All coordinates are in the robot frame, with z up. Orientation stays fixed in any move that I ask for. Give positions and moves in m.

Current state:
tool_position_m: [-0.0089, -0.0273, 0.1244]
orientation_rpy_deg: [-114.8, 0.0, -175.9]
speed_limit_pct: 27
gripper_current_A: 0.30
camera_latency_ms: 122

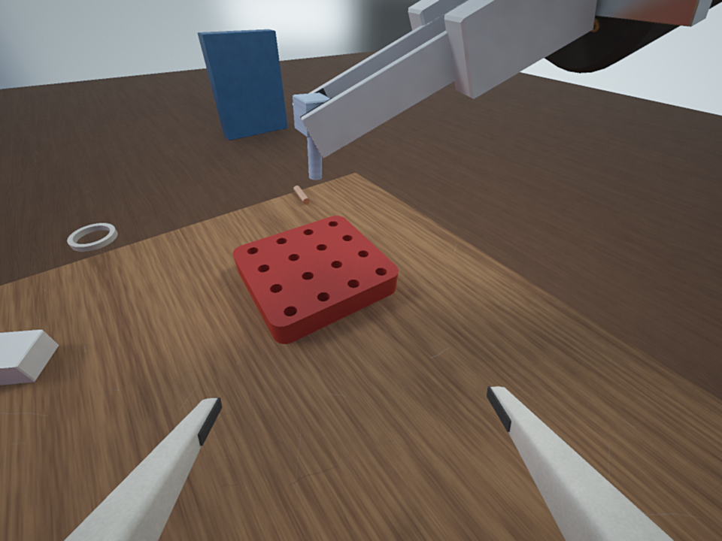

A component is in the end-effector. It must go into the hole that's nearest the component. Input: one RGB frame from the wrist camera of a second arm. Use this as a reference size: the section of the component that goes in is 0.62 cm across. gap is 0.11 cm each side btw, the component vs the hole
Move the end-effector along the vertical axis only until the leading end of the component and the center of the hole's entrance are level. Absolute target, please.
[-0.0089, -0.0273, 0.0400]

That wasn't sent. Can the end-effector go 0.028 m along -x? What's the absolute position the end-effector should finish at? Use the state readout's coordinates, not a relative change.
[-0.0369, -0.0273, 0.1244]

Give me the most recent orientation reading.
[-114.8, 0.0, -175.9]
